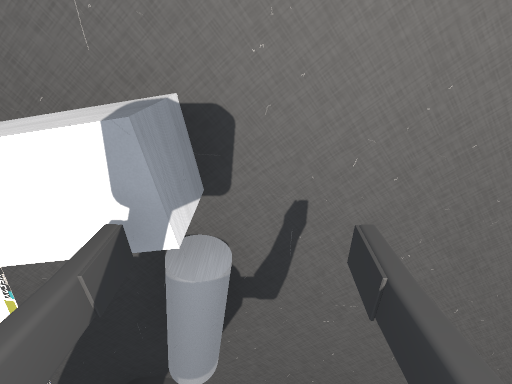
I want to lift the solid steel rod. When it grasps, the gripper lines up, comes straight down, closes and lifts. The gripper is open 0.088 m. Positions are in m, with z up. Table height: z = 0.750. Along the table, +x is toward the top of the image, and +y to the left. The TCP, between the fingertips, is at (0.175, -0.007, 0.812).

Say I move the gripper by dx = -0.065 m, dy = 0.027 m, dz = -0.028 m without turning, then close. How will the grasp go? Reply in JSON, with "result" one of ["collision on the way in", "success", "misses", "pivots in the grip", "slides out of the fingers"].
{"result": "slides out of the fingers"}

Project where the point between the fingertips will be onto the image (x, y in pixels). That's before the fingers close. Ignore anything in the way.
(201, 295)

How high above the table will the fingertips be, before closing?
0.034 m

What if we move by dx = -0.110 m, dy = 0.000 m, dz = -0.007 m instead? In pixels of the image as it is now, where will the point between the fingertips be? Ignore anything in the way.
(245, 372)

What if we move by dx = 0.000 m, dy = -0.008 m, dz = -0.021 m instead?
(259, 214)

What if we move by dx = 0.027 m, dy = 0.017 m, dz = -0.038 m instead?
(208, 146)

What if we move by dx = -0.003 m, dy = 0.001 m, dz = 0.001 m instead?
(236, 251)

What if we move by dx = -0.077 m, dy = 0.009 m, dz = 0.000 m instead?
(227, 354)

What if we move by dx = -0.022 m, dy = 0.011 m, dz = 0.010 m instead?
(211, 301)

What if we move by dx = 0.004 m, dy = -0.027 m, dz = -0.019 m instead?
(302, 210)
